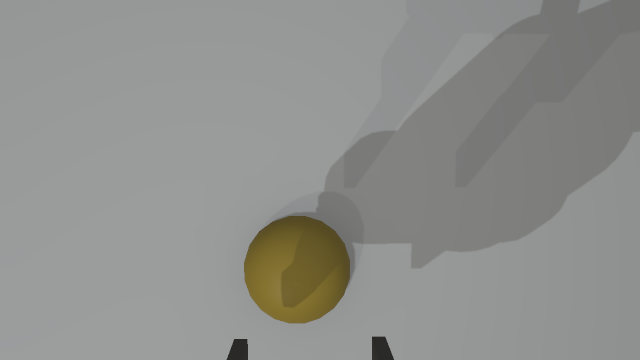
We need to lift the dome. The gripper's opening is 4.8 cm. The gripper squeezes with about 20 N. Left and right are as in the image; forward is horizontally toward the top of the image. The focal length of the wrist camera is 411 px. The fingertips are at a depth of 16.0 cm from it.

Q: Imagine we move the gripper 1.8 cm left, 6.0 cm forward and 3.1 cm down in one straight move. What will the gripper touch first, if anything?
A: Nothing

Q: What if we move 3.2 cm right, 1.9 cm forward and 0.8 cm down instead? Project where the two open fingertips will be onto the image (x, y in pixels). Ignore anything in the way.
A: (329, 302) and (447, 300)

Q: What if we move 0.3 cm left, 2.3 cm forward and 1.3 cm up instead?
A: (233, 318) and (369, 316)

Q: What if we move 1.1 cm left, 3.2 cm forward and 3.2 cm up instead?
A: (195, 318) and (354, 315)
